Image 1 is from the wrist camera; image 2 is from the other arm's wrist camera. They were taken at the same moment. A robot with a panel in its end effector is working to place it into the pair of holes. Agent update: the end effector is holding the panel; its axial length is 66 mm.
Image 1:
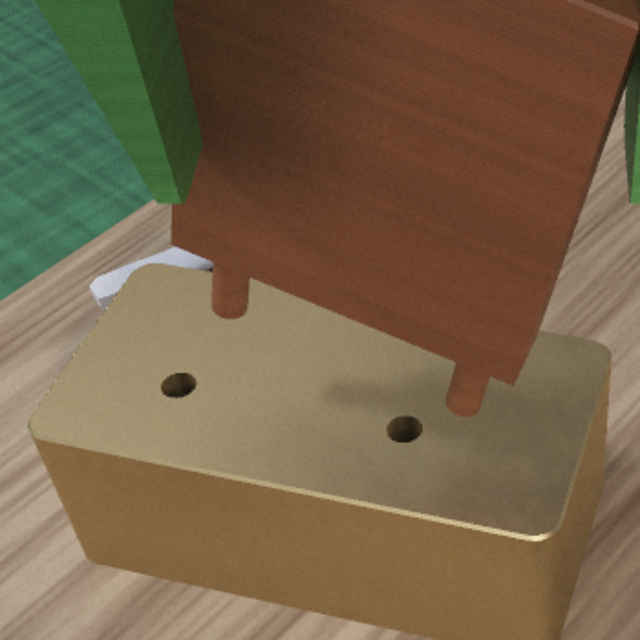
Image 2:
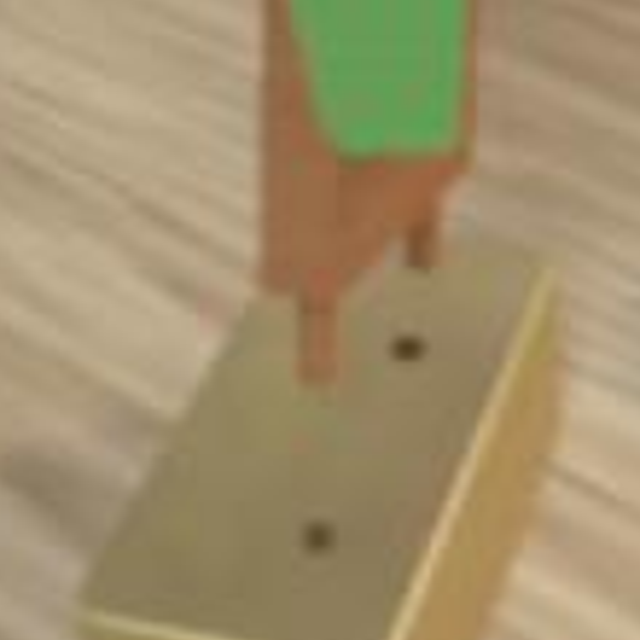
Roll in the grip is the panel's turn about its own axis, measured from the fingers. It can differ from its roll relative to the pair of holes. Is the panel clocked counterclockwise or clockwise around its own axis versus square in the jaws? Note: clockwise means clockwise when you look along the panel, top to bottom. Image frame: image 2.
clockwise
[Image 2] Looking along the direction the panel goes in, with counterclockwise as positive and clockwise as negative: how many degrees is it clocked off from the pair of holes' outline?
-3.5°
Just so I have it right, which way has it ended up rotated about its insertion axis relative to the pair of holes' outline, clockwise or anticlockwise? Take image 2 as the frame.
Clockwise
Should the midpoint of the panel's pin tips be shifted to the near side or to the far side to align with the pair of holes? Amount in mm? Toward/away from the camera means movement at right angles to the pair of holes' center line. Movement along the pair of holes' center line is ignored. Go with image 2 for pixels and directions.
near side, 9 mm
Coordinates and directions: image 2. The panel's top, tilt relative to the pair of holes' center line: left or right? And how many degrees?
right, 5.6°
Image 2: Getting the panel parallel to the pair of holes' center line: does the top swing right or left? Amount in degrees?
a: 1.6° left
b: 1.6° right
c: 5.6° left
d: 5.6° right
c
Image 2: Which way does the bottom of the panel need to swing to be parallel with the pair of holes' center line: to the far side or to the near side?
far side
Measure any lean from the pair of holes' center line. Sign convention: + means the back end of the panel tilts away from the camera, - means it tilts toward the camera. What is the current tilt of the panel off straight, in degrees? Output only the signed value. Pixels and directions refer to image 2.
+12.7
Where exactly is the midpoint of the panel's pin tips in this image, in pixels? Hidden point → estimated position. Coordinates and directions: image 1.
(345, 356)
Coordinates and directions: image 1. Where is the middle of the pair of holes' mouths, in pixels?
(289, 406)
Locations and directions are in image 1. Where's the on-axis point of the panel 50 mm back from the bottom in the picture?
(400, 50)
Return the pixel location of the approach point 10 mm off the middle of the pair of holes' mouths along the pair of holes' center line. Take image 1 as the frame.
(279, 357)
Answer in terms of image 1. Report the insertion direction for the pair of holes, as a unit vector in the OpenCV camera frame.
[0.00, 0.66, 0.75]
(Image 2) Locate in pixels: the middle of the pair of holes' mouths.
(365, 437)
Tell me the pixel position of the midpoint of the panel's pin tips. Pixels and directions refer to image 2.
(371, 320)
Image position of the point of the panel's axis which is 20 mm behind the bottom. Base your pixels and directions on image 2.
(374, 170)
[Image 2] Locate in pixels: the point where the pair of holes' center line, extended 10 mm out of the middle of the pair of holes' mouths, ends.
(360, 373)
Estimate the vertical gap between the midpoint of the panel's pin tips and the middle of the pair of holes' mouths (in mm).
11 mm
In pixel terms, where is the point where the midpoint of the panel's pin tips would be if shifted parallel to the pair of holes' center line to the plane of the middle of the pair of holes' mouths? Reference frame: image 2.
(376, 387)
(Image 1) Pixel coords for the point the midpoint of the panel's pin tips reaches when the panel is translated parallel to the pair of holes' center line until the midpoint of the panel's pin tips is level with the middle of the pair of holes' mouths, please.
(353, 410)
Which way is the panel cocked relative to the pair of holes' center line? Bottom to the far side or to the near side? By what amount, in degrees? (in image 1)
far side, 7.0°
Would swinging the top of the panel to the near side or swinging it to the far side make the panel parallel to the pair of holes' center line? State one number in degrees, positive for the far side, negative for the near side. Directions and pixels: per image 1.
7.0
